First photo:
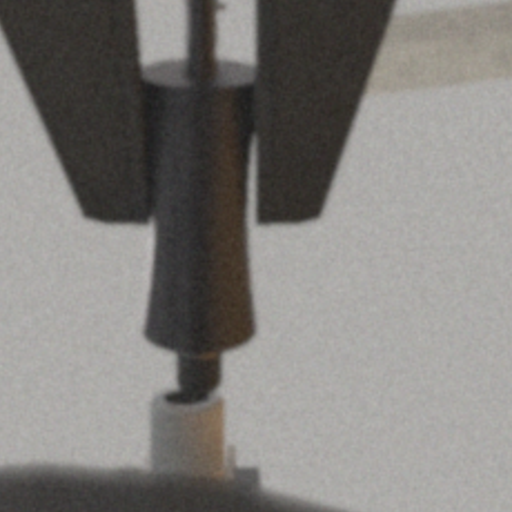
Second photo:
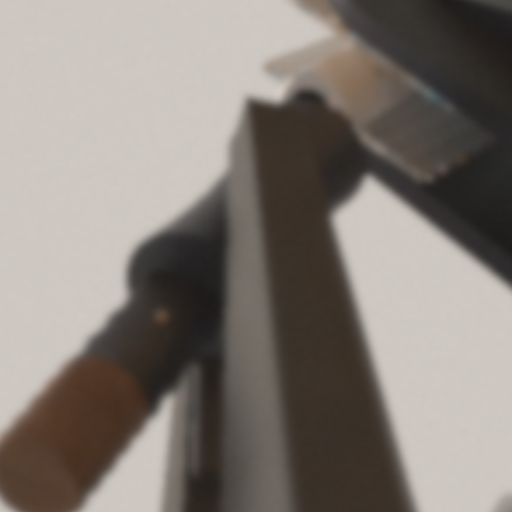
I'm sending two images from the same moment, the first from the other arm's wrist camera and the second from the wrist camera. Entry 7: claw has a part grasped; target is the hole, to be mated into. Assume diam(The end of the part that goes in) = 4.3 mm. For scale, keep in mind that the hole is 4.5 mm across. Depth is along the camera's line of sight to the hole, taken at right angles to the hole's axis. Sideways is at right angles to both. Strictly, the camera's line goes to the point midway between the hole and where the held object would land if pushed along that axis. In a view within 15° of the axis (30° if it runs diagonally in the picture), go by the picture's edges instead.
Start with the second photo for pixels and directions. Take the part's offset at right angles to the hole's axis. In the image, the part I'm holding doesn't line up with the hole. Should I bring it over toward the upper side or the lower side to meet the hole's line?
upper
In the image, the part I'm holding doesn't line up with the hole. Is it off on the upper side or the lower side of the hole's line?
lower
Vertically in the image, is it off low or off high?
Low
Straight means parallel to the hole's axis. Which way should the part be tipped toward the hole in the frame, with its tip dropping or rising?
dropping
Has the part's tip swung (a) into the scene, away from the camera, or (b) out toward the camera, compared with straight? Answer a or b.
a
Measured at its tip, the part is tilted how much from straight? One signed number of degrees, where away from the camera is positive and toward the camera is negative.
+8°
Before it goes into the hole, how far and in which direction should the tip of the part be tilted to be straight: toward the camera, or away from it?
8° toward the camera
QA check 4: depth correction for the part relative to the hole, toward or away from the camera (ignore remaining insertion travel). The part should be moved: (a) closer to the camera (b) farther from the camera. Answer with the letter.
b
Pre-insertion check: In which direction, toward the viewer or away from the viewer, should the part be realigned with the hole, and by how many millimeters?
Away from the viewer, 3.1 mm
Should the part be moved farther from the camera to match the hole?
Yes
